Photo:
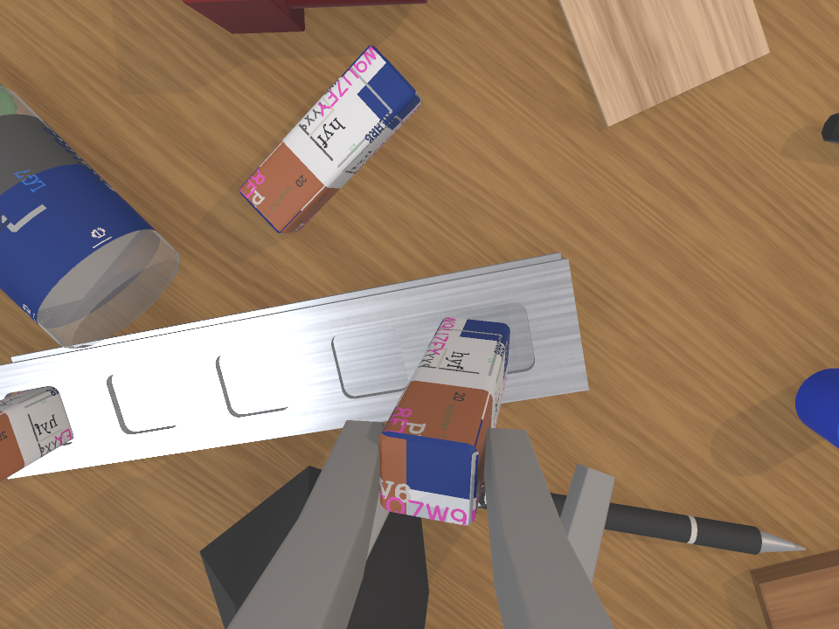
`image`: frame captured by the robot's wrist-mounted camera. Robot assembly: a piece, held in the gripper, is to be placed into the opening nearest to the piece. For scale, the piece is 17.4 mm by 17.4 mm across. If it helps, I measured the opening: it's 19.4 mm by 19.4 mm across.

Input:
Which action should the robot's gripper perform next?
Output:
Swing the piece's tail end 8° right and 11° up in the image, pivoting on its tip. Twist it 14° counterclockwise, as seen from its tail end. Shift the piece 5 mm right. Then push it straight in.
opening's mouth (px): [494, 341]
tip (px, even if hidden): [474, 350]
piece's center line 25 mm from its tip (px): [456, 399]
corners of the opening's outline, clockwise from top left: [452, 313], [524, 300], [536, 369], [466, 381]
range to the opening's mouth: 15.5 cm
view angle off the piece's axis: 27°
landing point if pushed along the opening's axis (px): [475, 340]
